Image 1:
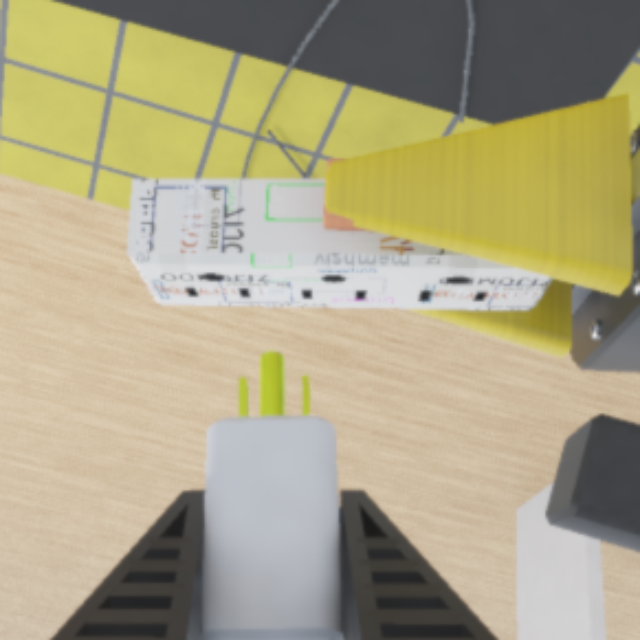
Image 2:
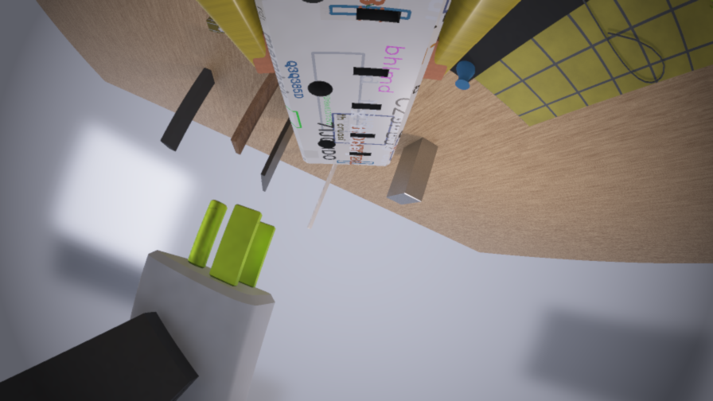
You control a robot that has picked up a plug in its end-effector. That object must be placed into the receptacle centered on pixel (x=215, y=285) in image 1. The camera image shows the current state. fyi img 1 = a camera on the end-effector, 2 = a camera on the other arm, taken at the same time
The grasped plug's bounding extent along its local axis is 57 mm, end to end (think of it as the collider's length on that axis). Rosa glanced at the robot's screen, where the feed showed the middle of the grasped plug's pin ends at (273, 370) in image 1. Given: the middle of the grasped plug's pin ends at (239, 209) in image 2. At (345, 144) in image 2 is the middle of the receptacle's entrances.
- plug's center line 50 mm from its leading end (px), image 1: (274, 618)
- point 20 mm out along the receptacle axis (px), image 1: (210, 368)
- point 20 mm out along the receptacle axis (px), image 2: (342, 205)
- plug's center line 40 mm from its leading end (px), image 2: (190, 362)
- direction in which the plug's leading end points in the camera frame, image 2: [0.28, -0.90, 0.33]
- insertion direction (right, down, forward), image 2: [0.03, -0.96, 0.27]
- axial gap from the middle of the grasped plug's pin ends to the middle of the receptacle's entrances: 26.2 mm
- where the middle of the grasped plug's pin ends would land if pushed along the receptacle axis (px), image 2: (255, 116)
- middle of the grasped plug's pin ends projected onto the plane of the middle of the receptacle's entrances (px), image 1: (278, 247)

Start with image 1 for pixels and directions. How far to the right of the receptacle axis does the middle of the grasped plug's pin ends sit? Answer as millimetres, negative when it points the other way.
13.4

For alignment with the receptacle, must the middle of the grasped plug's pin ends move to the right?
no

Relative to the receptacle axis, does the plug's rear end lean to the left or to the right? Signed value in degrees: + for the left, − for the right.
-1.7

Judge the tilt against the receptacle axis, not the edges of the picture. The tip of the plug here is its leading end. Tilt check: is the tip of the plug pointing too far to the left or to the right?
left

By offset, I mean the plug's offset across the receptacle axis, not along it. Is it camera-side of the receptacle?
Yes.

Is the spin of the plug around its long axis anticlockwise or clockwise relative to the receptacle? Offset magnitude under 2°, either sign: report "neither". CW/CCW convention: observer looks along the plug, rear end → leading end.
neither

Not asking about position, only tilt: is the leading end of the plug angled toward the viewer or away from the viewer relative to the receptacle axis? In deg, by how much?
away, 15.5°

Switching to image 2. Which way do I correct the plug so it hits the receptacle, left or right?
right

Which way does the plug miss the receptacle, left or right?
left
